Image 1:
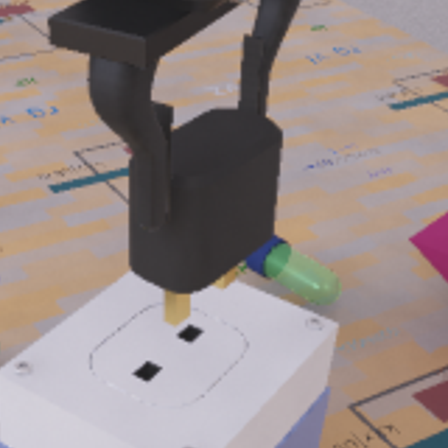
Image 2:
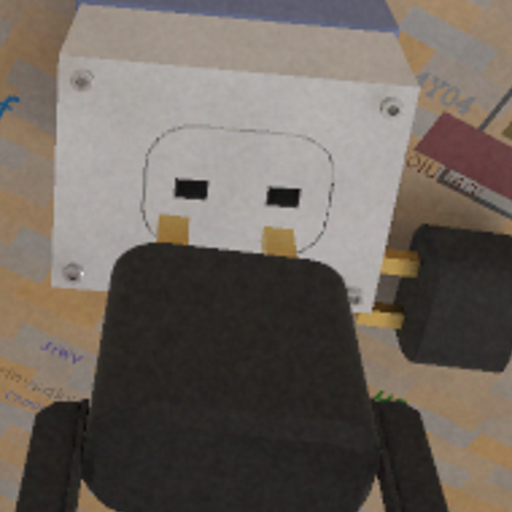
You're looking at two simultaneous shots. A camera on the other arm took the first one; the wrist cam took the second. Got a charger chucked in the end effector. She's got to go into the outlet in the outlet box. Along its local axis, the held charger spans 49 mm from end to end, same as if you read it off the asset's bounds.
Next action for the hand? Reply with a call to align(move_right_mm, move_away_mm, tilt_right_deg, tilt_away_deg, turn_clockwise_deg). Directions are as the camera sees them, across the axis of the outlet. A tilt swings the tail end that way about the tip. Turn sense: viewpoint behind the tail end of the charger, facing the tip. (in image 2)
align(2.8, 6.9, -1, -2, -3)
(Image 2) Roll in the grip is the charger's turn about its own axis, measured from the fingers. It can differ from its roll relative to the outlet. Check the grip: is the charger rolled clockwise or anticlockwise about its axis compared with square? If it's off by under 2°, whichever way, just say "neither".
clockwise
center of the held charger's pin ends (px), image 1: (200, 301)
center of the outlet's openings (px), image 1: (169, 351)
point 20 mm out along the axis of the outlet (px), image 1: (173, 295)
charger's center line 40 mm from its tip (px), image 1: (206, 172)
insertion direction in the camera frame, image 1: [-0.04, 0.80, 0.59]
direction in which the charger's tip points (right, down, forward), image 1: [0.00, 0.81, 0.59]
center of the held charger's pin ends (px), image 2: (225, 227)
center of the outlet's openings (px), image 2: (237, 193)
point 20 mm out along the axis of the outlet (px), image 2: (239, 257)
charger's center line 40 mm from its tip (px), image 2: (229, 418)
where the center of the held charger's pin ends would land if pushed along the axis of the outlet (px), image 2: (224, 169)
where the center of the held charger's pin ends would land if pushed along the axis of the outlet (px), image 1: (195, 354)
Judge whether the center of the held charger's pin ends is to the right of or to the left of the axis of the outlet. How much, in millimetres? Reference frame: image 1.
right, 7.5 mm
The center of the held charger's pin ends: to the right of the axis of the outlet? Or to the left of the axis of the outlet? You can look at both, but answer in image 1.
right
